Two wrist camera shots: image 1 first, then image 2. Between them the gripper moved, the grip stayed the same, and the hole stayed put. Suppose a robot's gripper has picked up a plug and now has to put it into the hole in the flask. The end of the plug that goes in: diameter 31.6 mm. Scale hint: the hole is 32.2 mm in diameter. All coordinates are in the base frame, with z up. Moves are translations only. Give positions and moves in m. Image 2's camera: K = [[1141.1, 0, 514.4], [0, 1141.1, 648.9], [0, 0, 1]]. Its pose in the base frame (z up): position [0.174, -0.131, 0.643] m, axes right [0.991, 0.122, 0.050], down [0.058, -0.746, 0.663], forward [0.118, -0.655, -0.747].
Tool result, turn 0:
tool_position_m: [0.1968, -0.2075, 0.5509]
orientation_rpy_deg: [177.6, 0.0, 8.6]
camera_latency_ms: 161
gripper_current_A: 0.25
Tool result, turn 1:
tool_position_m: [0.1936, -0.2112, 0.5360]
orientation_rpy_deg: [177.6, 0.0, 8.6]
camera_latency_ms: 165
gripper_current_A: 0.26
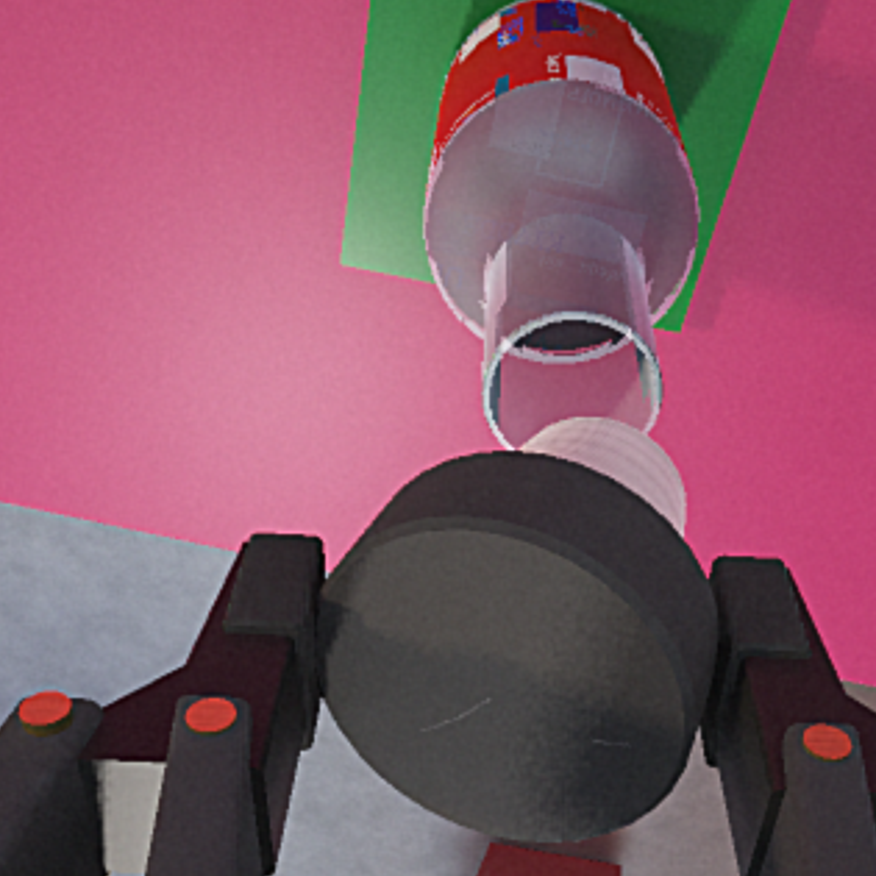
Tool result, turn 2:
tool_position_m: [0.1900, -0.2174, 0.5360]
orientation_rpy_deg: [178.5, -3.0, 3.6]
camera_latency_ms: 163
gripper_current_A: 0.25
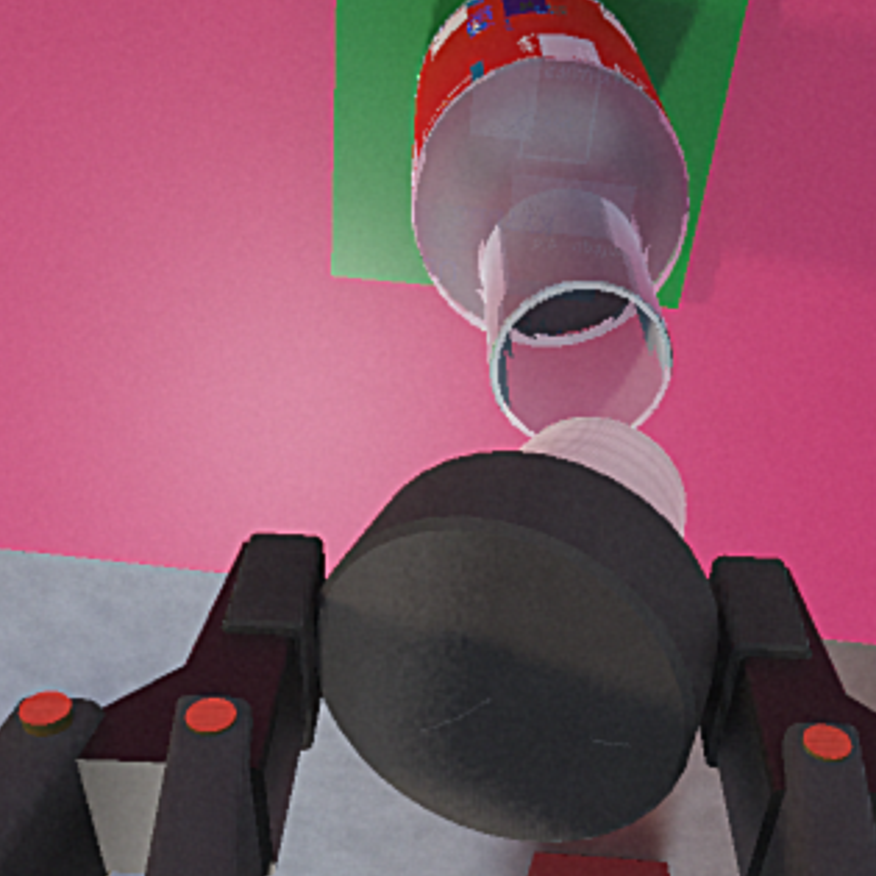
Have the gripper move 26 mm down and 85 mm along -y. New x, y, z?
[0.1900, -0.3024, 0.5100]

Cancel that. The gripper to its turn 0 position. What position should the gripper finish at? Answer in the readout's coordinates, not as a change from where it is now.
[0.1968, -0.2075, 0.5509]
